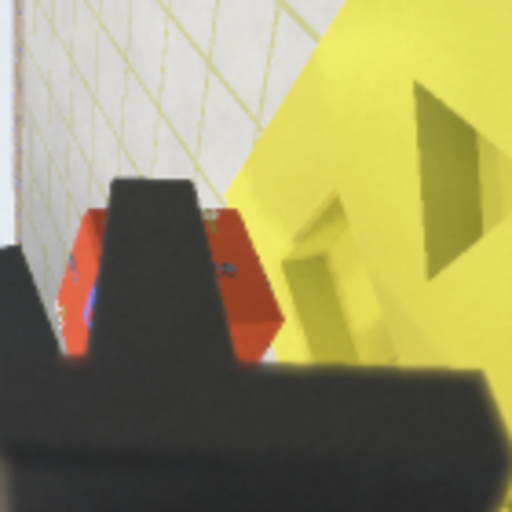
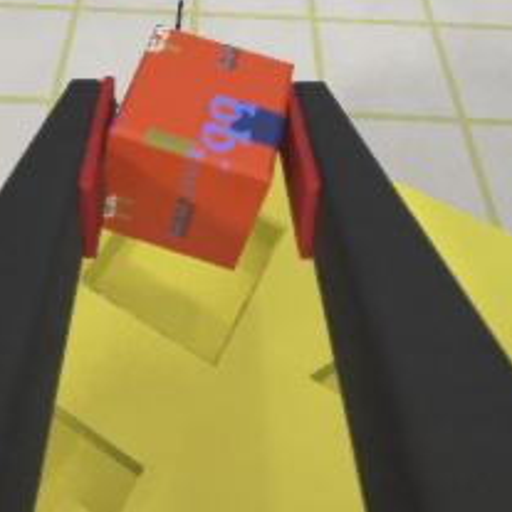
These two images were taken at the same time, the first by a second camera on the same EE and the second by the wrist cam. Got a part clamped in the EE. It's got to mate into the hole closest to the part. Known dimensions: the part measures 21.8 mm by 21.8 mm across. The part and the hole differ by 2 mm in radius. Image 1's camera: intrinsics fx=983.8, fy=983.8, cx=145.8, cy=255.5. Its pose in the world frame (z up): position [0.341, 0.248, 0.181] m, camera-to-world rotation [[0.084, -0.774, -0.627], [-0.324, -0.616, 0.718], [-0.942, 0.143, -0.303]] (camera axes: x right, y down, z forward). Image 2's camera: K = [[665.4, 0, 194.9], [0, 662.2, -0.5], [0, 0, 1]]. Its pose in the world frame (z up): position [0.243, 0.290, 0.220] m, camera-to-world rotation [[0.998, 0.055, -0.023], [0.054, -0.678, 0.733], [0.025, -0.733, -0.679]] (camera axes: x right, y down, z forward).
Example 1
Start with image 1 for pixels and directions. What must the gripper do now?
Swing the part's rear end 7° toward the bottom of the picture and 5° away from the viewer, pivoting on its leading end. Twist it 16° clockwise, as seen from its rear end. Shift the part 1.9 mm toward the bottom of the picture and 2.9 mm toward the viewer. Then slide it straight in.
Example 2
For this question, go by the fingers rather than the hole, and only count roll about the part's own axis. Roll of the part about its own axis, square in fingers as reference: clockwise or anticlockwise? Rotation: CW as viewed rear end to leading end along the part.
clockwise
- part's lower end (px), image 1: (239, 307)
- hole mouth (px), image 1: (329, 304)
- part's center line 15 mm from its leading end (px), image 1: (150, 311)
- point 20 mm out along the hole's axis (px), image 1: (211, 325)
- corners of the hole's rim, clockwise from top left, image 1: (335, 193), (394, 355), (323, 406), (276, 263)
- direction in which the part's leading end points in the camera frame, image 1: [0.93, -0.02, 0.37]
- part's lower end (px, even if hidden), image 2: (182, 191)
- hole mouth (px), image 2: (184, 251)
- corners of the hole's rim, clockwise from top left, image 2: (160, 164), (282, 227), (213, 360), (79, 277)
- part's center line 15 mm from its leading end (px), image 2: (197, 137)
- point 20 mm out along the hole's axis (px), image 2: (185, 190)
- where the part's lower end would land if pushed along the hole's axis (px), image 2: (181, 233)
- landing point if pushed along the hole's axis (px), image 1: (318, 293)
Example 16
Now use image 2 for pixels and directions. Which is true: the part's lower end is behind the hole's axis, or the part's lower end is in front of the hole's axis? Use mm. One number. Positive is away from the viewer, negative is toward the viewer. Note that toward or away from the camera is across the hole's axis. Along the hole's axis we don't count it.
+3.4
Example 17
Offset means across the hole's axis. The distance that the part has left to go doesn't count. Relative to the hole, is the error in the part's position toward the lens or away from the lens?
Away from the lens
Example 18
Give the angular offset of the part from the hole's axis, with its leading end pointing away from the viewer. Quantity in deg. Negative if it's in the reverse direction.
-1
